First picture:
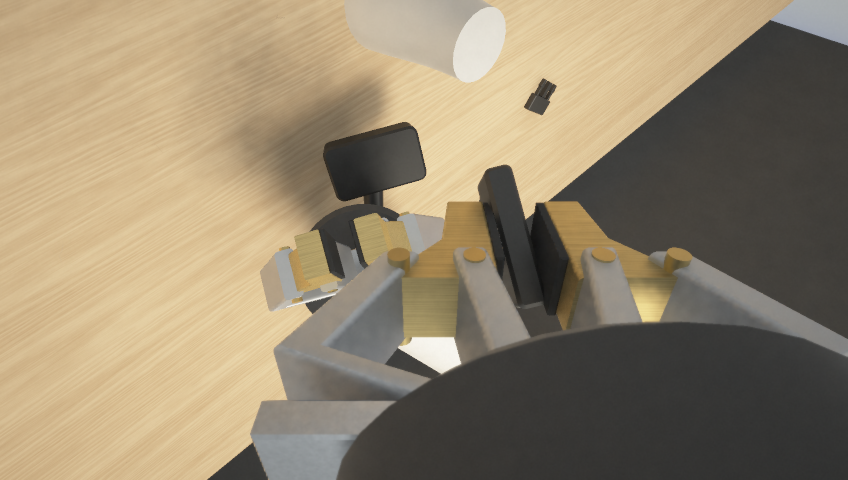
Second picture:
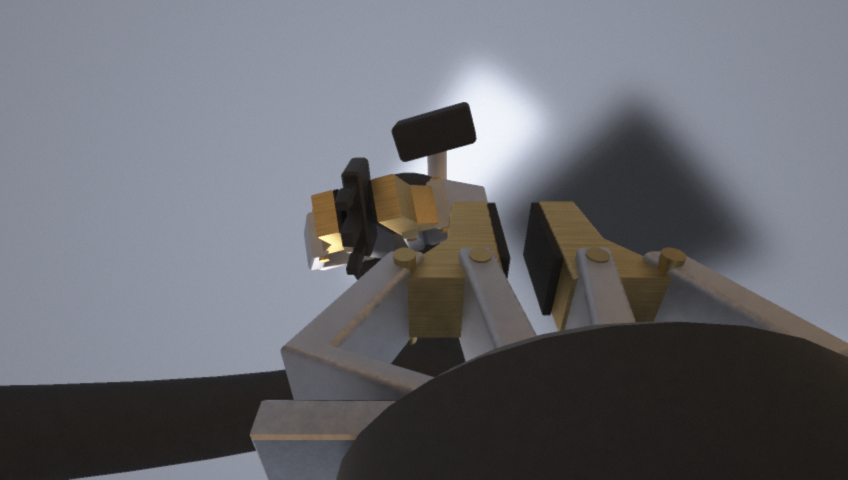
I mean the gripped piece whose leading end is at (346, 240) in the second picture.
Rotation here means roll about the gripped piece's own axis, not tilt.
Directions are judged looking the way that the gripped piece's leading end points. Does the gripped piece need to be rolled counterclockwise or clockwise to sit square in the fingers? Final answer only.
Clockwise
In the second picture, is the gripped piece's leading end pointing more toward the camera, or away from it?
Toward
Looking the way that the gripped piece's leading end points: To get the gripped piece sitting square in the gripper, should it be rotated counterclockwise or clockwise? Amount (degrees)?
14 deg clockwise
